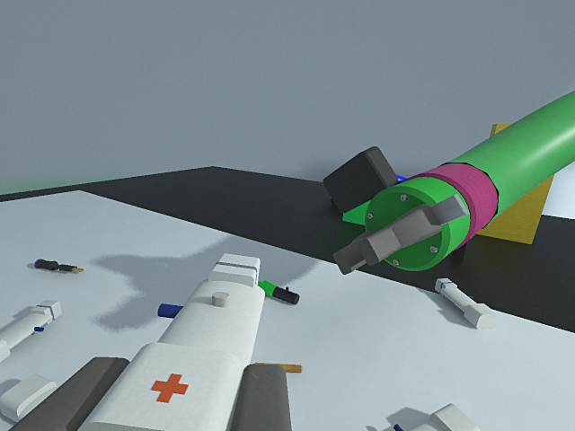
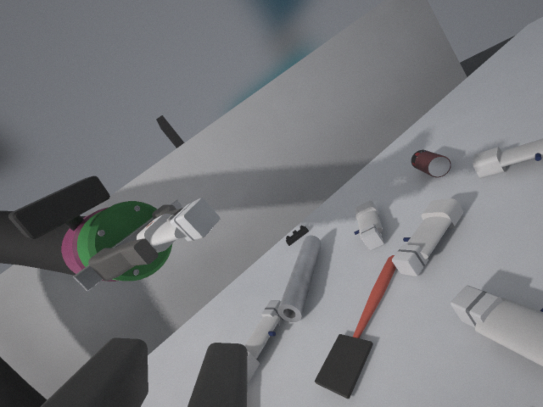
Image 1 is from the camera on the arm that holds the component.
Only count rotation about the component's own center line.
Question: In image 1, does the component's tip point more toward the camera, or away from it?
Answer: Away
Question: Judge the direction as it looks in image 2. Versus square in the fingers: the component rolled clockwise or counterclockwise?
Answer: Counterclockwise
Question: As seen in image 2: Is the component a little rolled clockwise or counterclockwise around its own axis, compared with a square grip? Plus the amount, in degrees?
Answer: Counterclockwise, 4.8 deg
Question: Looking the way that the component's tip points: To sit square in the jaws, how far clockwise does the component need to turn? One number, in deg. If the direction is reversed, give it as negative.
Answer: -4.8
